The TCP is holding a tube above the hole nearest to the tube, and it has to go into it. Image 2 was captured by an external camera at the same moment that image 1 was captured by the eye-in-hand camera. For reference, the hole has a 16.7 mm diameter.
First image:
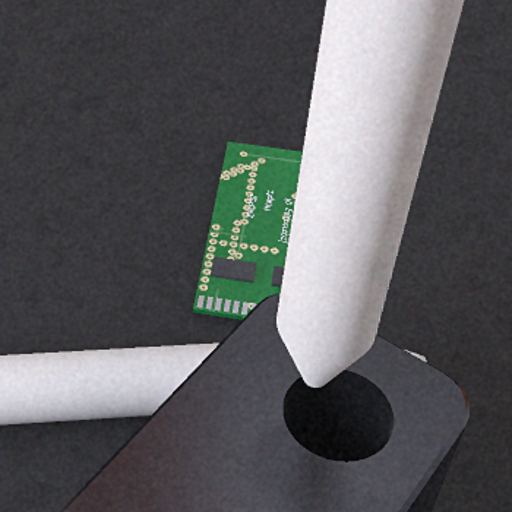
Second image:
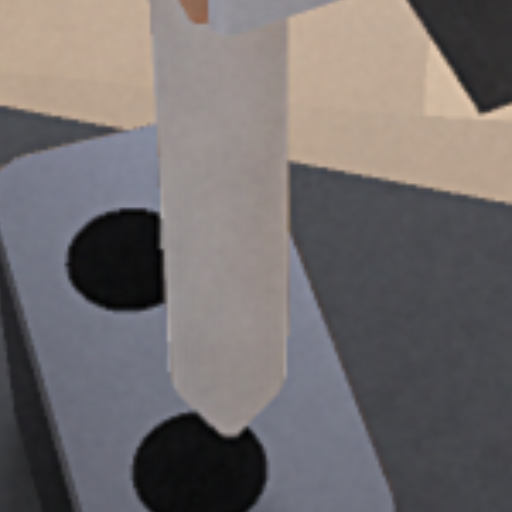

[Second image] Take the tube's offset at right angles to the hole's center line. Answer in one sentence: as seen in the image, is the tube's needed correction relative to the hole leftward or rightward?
Its needed correction is leftward.

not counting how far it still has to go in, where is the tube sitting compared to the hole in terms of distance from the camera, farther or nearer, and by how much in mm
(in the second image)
farther, 2.3 mm
